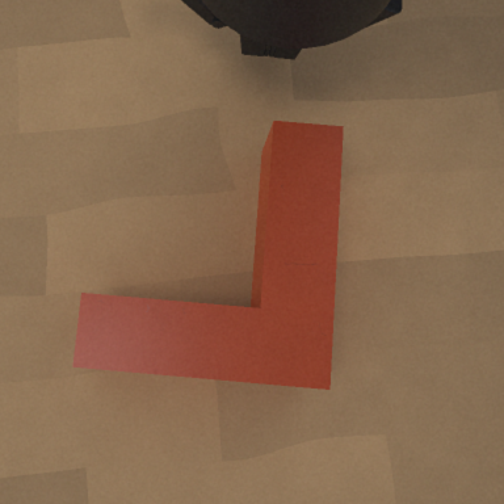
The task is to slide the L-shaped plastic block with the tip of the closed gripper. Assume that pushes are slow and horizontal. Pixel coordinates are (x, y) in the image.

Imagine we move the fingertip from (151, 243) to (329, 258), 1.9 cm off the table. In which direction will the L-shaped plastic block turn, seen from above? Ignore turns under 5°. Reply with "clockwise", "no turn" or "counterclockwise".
clockwise

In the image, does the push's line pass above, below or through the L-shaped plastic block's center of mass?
Above it

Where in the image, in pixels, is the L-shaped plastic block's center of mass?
(243, 288)

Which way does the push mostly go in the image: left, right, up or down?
right
